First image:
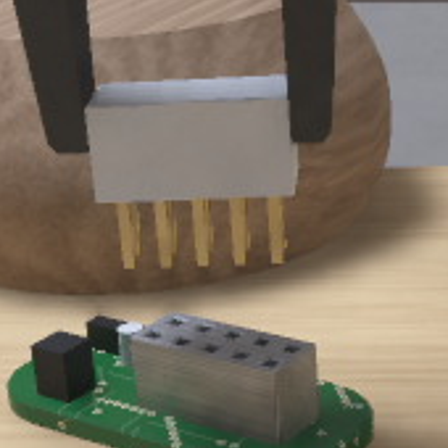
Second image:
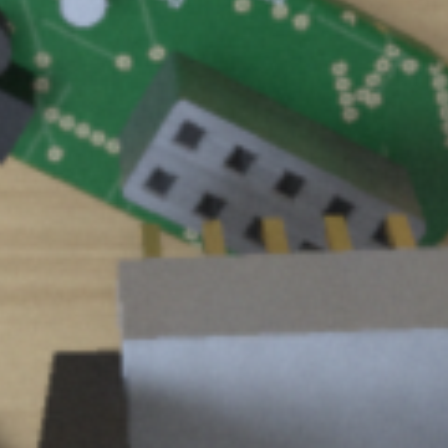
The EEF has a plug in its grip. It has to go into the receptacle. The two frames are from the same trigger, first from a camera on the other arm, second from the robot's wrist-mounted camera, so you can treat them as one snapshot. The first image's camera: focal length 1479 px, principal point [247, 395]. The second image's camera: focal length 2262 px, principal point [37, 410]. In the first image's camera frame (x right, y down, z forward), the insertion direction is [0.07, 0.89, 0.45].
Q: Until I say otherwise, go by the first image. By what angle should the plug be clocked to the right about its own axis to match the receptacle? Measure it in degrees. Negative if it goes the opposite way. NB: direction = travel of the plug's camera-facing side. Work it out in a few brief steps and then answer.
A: Across its leading end, its midline runs from [127, 259] to [284, 254]
Matched to the receptacle, that would run from [144, 245] to [270, 269]
So it's rolled about 31° to the right
So: -31

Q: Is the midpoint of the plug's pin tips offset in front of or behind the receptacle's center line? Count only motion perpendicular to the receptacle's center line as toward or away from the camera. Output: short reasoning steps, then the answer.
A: The first image: leading end at [205, 257], receptacle at [221, 340]
The second image: leading end at [272, 254], receptacle at [275, 210]
Let g be the gap along the axis, d the offset away from the first image's camera, and s the offset to the right in the first image
s ≈ -1.2 mm
In the first image it looks 11.7 mm out along the axis: 0.91 g + 0.41 d = 11.7
In the second image it looks 3.5 mm out along the axis: 0.46 g - 0.89 d + 0.06 s = 3.5
Solving: g = 11.9 mm, d = 2.1 mm
So: Behind

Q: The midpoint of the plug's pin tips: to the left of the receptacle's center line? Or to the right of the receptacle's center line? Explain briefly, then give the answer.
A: Leading end at [205, 257], receptacle at [221, 340]
Gap along the axis ≈ 11.9 mm
Pushed straight in, it lands at [212, 335]
Its miss has a component of 8.2 px to the left
Scale that way ≈ 7.08 px/mm
Offset = 8.2 / 7.08 = 1.2 mm
So: Left

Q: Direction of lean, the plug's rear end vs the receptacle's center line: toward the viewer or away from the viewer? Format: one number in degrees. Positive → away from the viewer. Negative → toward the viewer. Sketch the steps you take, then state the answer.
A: If it were straight, the plug would be seen about 69° from end-on
It's seen about 69° from end-on
Its rear end leans 69 - 69 = 0°
So: 0
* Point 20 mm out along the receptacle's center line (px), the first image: [209, 205]
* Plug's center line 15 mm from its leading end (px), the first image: [196, 152]
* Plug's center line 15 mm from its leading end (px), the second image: [290, 343]
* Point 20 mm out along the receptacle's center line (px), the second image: [298, 320]
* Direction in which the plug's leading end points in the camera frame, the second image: [-0.01, -0.52, 0.85]
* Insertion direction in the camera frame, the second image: [-0.01, -0.52, 0.85]
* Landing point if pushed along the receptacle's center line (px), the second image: [259, 191]
